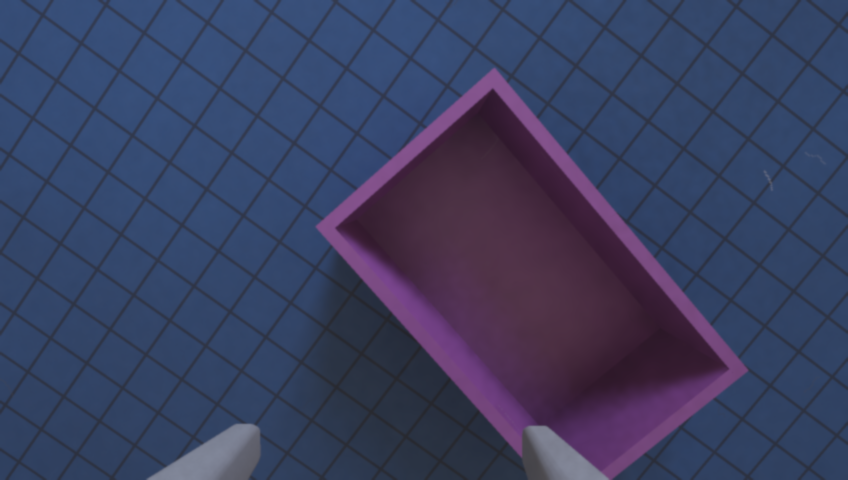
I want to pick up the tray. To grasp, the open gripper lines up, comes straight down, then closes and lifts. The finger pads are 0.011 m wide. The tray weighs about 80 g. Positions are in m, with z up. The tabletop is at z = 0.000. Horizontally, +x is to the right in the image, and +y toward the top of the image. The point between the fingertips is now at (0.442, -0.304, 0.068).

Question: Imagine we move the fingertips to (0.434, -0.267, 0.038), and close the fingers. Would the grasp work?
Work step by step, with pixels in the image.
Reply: Open fingertips: (265, 282) and (483, 283)
Their height above the table: 0.038 m
Way in: clear.
The fingers overlap it by 0.010 m from their tips.
Width at the pads: 0.013 m
Once gripped, the pads press on it head-on.
Weight: about 80 g
Center of mass: (516, 281), 0.046 m horizontally from the middle of where it's gripped
The pads can hold that.
Answer: Yes.

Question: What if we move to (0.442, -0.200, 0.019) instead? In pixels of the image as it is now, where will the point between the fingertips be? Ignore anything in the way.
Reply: (399, 82)

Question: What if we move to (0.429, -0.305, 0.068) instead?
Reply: (340, 447)
